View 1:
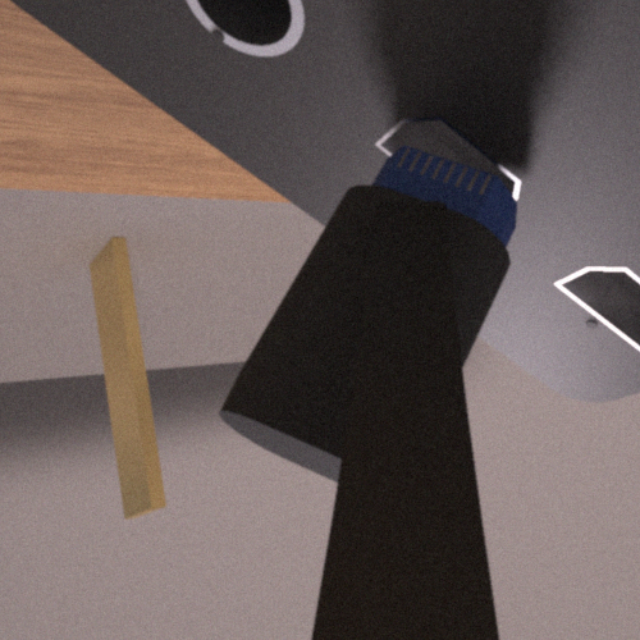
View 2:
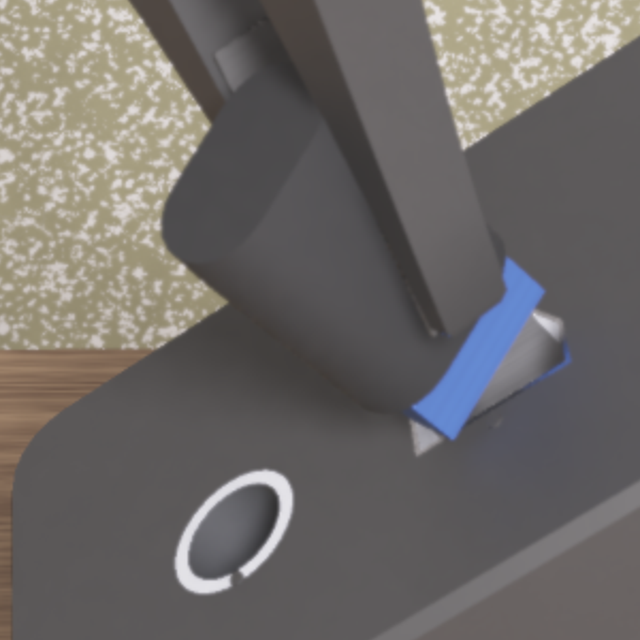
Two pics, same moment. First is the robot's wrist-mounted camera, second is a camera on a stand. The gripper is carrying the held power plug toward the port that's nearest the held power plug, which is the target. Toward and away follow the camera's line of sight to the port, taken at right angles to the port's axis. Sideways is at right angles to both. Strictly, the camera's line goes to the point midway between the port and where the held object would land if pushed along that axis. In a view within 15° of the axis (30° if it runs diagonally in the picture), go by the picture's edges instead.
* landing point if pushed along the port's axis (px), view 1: x=458, y=166

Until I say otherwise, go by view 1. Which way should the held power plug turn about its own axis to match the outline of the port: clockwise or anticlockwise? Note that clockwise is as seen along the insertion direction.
clockwise

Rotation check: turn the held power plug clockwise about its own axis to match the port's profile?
yes
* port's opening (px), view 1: x=455, y=169

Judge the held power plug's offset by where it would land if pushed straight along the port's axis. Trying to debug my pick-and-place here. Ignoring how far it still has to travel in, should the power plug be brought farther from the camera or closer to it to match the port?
Farther

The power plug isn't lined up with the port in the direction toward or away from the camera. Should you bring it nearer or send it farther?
Farther
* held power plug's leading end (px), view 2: x=468, y=352

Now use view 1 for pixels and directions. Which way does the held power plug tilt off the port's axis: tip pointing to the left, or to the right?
right

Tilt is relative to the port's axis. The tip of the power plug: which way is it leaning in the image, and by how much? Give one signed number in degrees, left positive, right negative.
-4°
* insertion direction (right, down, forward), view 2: [0.58, 0.57, 0.59]
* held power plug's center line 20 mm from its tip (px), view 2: x=373, y=272

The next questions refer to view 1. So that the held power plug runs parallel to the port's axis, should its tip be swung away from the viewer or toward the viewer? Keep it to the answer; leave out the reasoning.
away

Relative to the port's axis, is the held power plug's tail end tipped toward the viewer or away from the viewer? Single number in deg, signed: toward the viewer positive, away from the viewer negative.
-11
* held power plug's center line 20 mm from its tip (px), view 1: x=393, y=293
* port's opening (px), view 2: x=486, y=375
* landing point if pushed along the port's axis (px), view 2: x=485, y=370
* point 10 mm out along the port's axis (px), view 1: x=435, y=216
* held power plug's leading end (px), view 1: x=451, y=182
